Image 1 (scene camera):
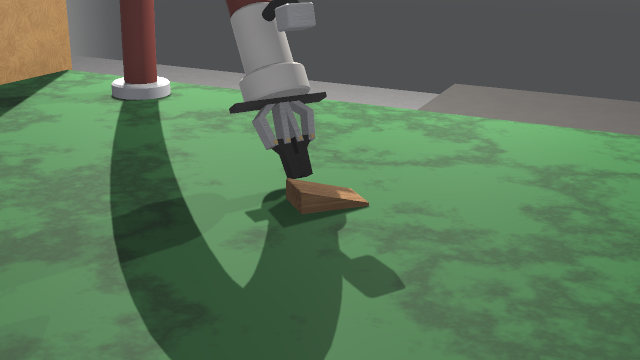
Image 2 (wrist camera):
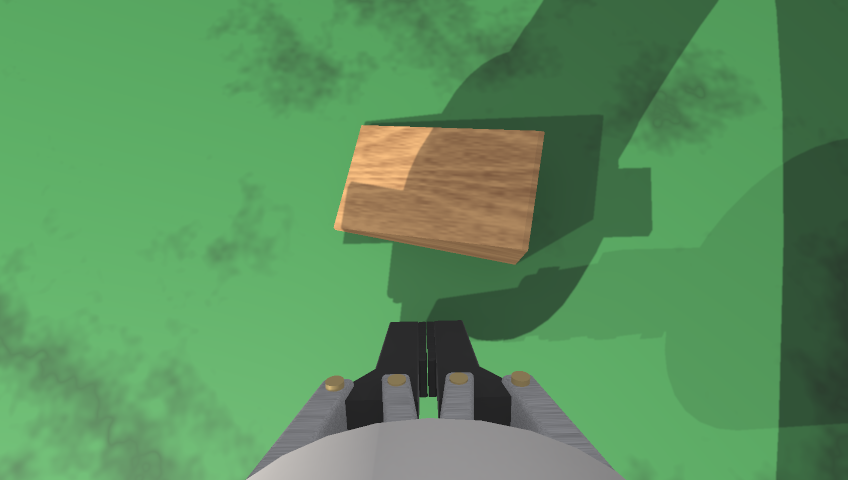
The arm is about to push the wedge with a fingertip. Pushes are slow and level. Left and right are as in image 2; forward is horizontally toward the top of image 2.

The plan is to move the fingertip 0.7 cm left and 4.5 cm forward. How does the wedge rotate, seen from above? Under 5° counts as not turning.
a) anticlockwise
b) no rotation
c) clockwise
c

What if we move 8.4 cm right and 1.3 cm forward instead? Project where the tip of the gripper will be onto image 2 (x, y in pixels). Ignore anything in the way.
(672, 298)

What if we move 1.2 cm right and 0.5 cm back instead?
(461, 352)

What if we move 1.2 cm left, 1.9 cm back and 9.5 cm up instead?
(314, 468)

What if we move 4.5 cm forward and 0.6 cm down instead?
(426, 216)
